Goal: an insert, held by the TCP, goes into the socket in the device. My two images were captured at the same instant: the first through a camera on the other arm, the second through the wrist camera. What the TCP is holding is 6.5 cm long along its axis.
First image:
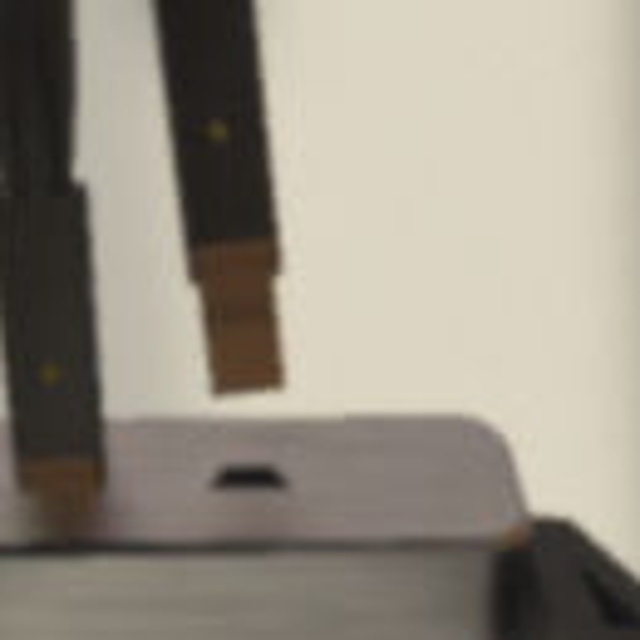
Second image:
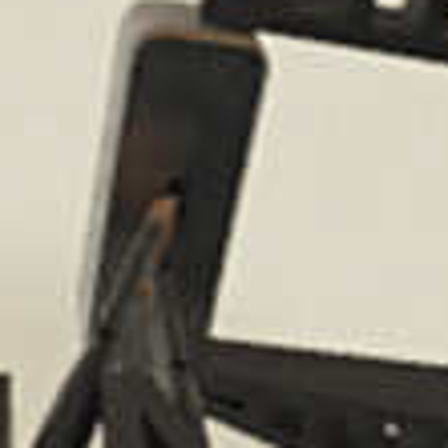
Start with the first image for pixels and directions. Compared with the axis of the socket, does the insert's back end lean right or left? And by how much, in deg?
left, 7°
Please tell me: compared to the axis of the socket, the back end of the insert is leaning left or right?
left
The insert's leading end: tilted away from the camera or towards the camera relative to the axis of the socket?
towards
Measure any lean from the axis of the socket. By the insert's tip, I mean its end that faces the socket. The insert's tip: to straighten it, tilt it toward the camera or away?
Away, by 15°.
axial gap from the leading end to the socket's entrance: 6.9 mm
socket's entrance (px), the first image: (249, 477)
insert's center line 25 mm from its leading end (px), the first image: (210, 64)
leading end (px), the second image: (163, 213)
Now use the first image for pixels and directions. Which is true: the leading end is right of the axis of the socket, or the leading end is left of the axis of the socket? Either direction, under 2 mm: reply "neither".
neither
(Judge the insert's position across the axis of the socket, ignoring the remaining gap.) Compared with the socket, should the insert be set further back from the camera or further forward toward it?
Further forward
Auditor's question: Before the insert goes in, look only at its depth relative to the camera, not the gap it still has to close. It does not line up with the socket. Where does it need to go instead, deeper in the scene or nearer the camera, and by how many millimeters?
Nearer the camera, 2.5 mm
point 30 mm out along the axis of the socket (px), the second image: (201, 295)
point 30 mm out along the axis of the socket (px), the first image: (251, 123)
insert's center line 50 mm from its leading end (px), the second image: (65, 436)
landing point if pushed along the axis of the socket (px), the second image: (159, 194)
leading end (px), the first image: (249, 390)
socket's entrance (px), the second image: (177, 196)
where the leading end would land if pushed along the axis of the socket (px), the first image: (248, 460)
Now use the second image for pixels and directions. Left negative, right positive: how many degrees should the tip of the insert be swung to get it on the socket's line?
-17°
